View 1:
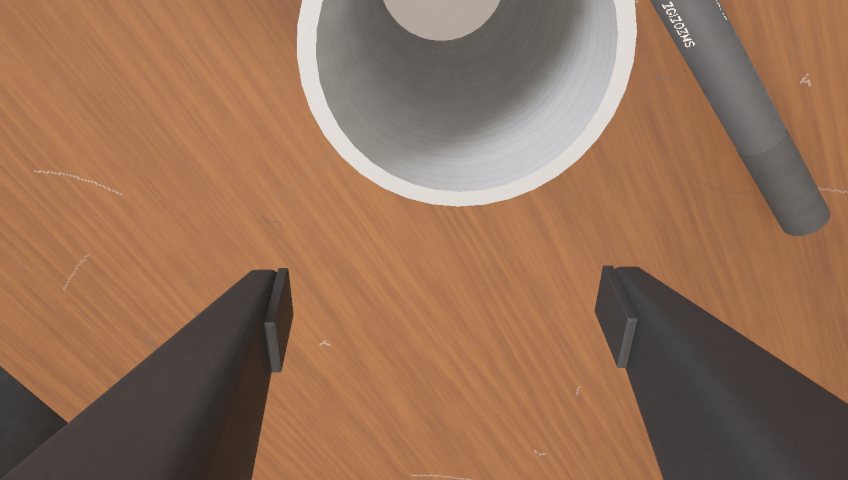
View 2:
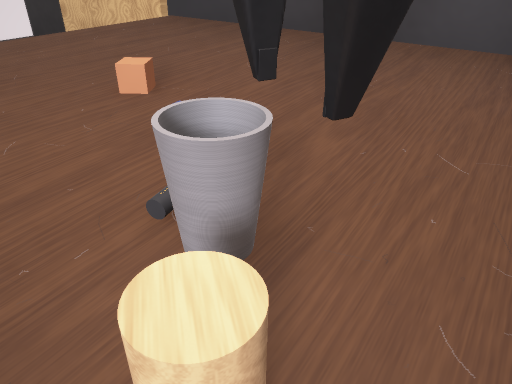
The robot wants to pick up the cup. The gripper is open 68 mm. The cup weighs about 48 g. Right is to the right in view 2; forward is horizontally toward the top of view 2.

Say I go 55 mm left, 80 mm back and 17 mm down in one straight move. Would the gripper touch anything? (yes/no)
yes
